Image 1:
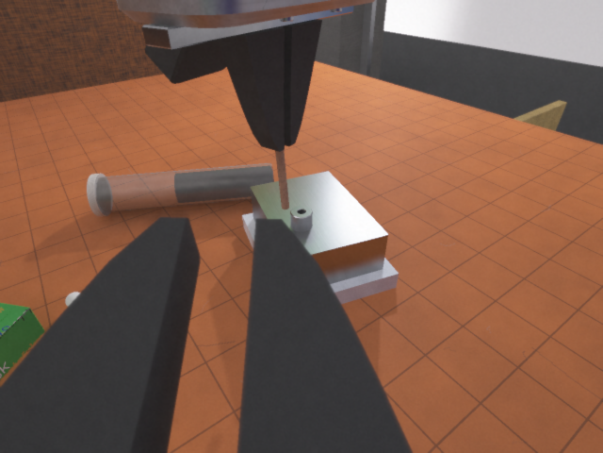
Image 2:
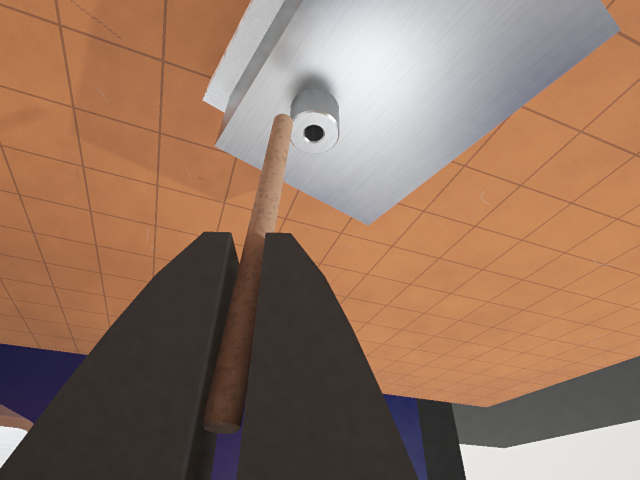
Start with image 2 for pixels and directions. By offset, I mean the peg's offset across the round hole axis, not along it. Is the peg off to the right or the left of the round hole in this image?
The left
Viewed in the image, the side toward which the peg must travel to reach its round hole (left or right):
Right
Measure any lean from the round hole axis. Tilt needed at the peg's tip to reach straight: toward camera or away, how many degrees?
Toward, 2°
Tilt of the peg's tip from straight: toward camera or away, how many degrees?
Away, 2°
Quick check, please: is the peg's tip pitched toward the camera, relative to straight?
No
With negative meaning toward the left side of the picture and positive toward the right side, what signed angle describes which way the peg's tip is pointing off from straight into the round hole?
+2°
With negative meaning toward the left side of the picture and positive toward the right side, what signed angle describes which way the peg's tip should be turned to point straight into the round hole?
-2°
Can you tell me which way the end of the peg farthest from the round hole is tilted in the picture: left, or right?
Left
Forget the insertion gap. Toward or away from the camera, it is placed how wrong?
Too much toward the camera
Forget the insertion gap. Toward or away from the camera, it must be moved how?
Away from the camera
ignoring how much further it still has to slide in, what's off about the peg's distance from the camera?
it's too close
